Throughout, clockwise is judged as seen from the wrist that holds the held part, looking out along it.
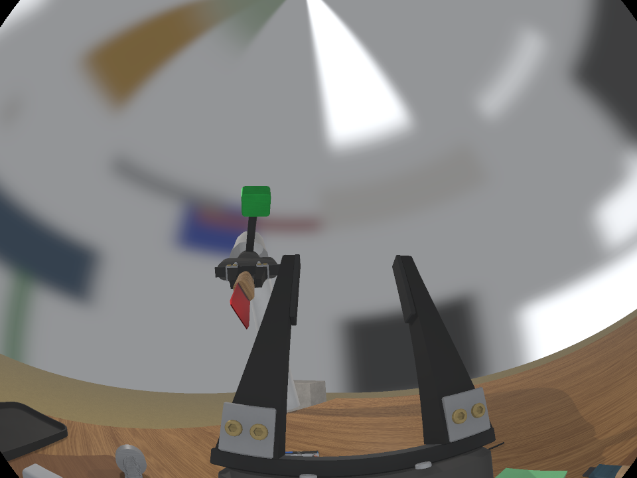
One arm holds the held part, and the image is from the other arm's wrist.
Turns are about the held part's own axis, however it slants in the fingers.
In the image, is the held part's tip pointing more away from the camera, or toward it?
Toward

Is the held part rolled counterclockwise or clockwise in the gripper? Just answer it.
Clockwise

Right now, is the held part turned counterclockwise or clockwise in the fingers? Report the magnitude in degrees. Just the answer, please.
27° clockwise
